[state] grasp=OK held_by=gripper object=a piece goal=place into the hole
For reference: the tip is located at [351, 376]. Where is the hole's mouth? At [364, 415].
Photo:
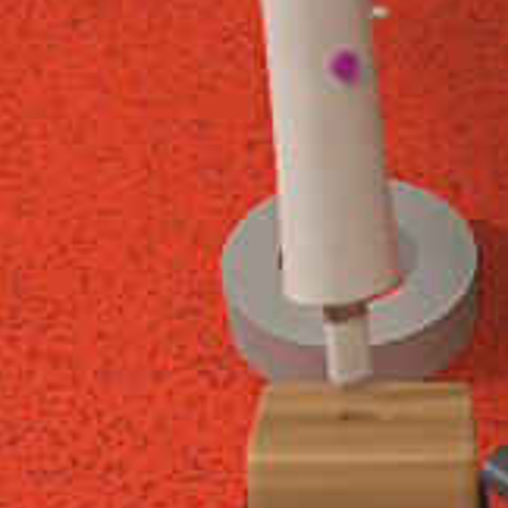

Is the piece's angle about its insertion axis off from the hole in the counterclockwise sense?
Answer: Yes.

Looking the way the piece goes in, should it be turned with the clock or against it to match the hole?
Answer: With it

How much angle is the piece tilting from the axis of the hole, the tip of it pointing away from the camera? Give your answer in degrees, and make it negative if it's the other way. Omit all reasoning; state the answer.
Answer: 4

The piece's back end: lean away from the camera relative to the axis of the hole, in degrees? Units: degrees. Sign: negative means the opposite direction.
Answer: -4

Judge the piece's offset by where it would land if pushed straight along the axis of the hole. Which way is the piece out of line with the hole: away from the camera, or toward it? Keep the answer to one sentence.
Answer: It is out of line away from the camera.

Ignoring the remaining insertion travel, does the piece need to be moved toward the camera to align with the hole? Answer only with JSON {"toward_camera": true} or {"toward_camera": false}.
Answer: {"toward_camera": true}

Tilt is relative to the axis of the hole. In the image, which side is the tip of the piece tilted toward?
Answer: Right

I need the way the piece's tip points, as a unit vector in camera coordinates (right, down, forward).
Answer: [0.07, 0.90, 0.44]

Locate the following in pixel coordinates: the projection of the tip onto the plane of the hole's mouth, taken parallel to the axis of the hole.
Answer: [352, 399]

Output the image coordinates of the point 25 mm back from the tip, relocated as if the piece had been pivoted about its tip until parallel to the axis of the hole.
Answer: [347, 65]
